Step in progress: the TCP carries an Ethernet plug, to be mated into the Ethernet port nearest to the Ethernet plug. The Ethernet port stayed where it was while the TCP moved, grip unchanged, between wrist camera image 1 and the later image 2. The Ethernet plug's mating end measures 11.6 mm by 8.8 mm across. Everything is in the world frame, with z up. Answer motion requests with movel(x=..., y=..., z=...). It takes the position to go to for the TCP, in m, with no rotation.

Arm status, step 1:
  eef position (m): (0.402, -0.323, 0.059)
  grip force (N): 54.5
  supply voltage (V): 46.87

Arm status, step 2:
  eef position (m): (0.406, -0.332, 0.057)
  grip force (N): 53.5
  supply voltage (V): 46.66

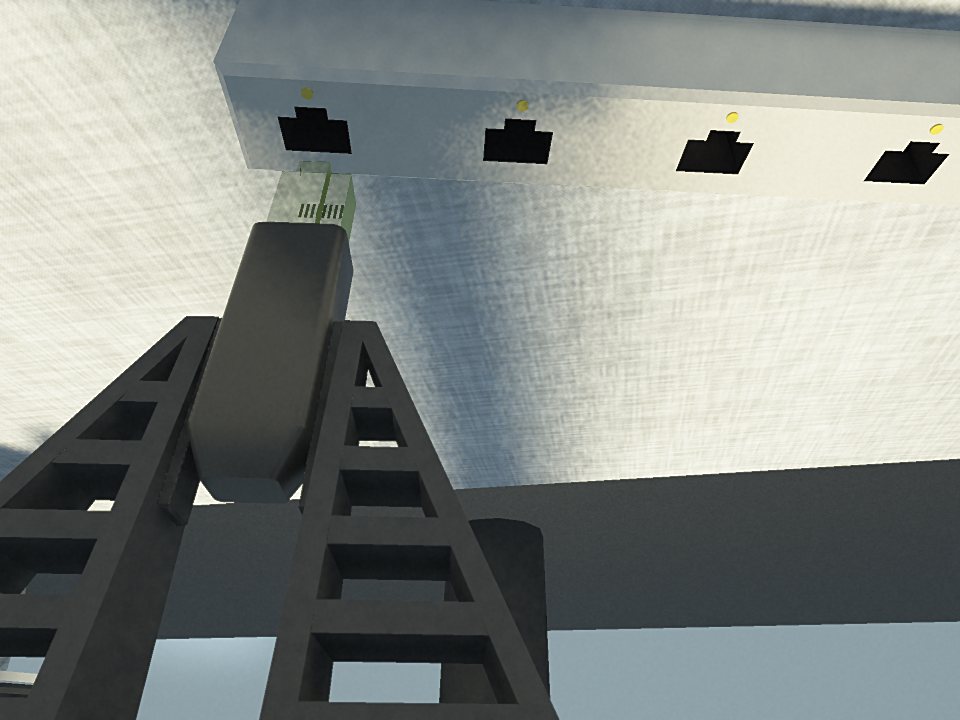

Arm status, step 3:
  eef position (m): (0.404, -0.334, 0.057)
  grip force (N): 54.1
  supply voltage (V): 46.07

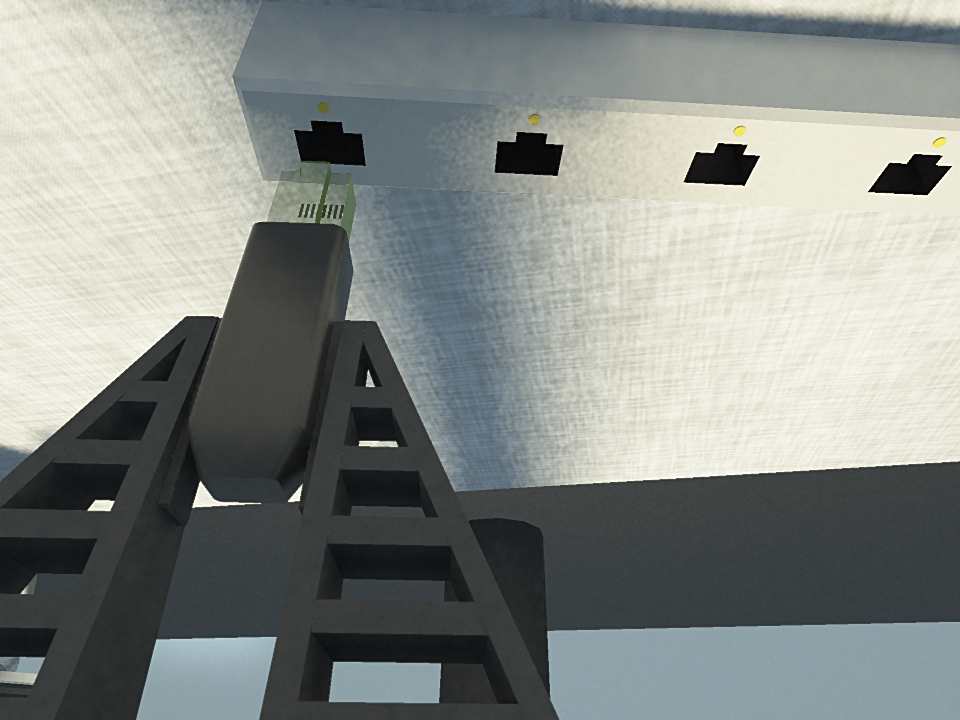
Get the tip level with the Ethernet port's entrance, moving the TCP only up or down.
movel(x=0.404, y=-0.334, z=0.045)
